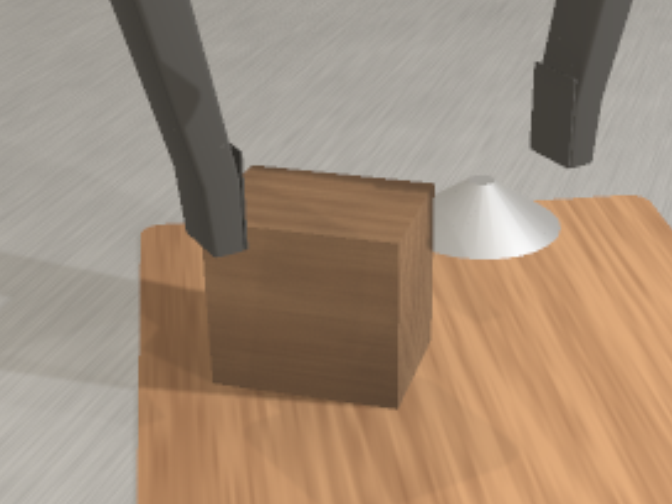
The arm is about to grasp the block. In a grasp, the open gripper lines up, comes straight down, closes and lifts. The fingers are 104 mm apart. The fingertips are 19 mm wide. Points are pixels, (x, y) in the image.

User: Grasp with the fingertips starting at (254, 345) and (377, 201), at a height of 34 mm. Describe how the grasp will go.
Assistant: It's held firmly, and lifts cleanly.
